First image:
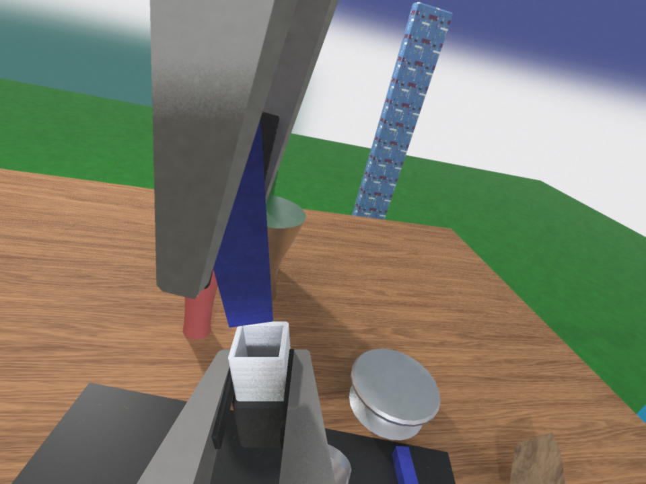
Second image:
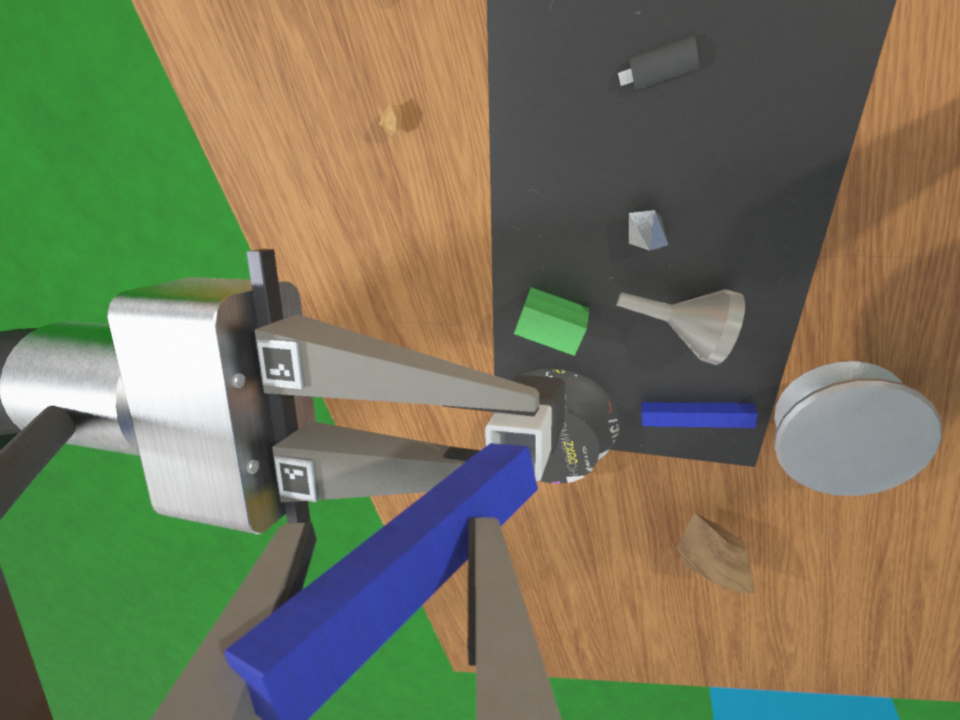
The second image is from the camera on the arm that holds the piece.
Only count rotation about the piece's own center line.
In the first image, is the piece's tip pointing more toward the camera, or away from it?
away
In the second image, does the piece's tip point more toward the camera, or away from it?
away
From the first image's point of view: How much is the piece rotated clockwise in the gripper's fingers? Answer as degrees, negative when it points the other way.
-15
